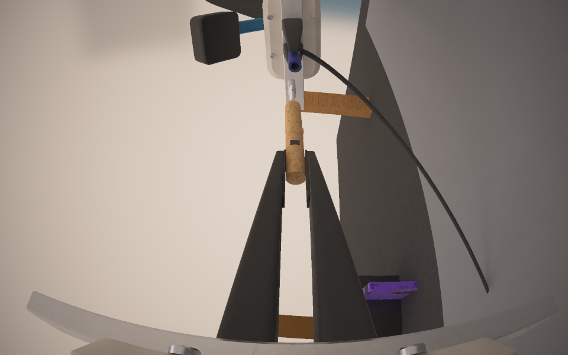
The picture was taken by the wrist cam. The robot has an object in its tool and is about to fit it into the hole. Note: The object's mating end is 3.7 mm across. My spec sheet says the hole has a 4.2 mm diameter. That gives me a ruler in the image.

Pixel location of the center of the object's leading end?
[291, 81]
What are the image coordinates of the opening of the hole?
[295, 66]
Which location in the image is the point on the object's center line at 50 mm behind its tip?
[294, 148]
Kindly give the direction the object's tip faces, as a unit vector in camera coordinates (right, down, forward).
[0.00, -0.76, 0.66]
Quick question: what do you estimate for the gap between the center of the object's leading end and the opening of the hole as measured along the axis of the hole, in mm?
13.4 mm
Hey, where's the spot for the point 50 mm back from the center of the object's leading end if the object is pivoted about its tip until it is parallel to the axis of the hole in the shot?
[293, 141]
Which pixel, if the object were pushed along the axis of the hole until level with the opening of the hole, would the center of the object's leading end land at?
[291, 71]
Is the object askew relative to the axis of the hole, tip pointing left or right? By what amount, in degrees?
left, 1°
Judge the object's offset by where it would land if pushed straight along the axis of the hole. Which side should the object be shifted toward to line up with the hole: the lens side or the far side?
the lens side
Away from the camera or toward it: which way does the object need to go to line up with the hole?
toward
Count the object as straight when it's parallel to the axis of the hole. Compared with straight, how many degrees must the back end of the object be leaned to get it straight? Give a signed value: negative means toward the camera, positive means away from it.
-4°
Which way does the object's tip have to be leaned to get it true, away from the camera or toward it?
Away
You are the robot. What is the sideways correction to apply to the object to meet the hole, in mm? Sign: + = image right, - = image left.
+2.2 mm
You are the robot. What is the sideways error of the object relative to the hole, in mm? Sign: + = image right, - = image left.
-2.2 mm
